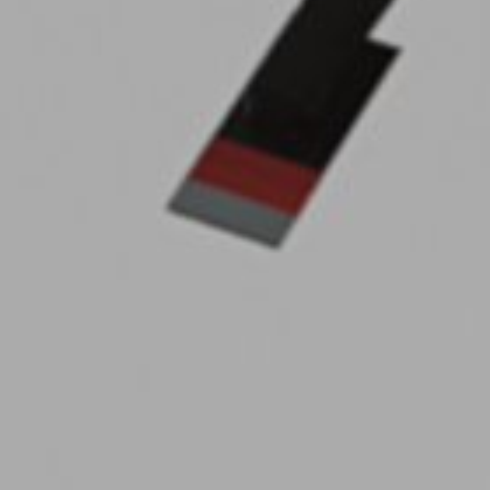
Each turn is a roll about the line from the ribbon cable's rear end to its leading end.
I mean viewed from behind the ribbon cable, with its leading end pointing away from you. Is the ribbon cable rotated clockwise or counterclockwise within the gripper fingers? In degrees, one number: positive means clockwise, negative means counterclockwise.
18

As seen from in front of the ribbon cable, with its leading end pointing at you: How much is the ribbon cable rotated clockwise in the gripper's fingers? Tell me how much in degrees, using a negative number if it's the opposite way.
-18

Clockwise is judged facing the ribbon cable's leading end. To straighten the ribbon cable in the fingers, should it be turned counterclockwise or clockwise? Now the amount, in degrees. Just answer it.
Clockwise, 18 degrees

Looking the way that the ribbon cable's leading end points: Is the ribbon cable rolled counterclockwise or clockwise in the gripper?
Clockwise

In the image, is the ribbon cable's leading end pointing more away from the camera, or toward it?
Toward
